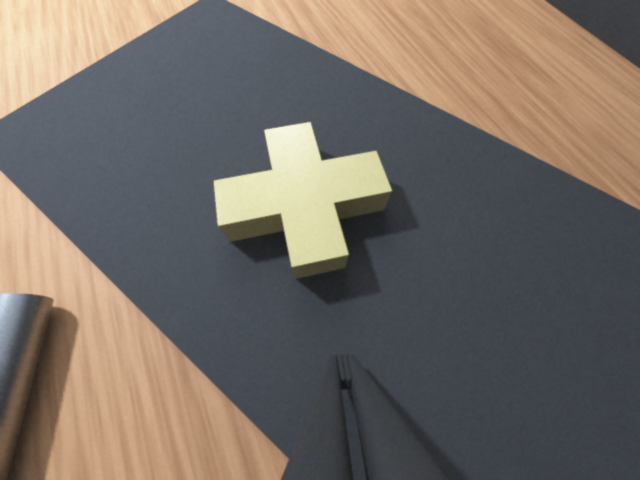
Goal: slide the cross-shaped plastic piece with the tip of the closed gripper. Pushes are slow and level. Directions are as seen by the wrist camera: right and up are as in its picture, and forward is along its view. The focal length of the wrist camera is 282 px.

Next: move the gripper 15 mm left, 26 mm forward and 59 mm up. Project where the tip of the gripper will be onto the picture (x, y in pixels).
(309, 228)

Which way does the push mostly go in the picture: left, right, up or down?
up

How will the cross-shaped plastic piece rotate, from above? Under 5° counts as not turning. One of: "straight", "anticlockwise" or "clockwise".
straight

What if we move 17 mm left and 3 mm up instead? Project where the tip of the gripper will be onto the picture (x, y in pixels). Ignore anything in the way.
(303, 353)
